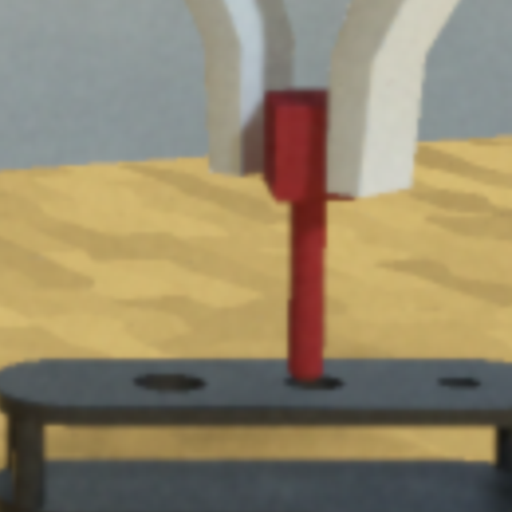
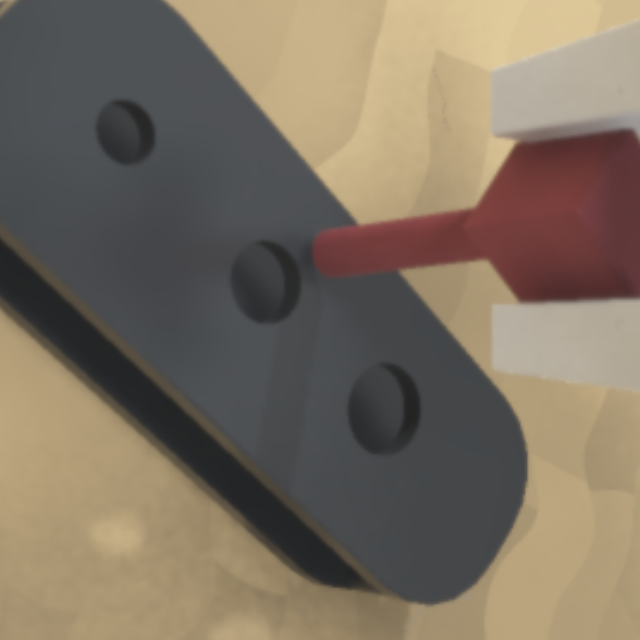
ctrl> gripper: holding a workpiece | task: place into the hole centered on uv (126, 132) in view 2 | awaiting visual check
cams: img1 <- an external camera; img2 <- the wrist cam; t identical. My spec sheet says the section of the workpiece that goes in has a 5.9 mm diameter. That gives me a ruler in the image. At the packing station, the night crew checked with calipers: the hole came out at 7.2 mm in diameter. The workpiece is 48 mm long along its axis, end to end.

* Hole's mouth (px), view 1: [459, 382]
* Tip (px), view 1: [305, 376]
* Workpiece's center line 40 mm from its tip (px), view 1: [309, 142]
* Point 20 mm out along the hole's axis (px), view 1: [463, 266]
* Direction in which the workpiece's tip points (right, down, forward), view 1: [0.03, 0.97, 0.24]
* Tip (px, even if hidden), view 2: [326, 254]
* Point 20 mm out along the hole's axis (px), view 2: [226, 109]
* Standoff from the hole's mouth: 3 mm
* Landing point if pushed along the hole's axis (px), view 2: [312, 255]
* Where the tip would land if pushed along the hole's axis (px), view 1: [304, 393]
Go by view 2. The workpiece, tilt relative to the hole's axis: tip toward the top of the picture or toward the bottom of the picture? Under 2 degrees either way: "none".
none
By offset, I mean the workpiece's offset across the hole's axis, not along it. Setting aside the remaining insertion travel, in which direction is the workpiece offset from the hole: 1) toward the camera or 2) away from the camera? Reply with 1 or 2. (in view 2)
2
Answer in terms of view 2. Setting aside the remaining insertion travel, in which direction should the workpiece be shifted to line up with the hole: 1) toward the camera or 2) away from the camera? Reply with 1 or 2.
1
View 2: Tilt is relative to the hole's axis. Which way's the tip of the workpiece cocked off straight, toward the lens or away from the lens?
Toward
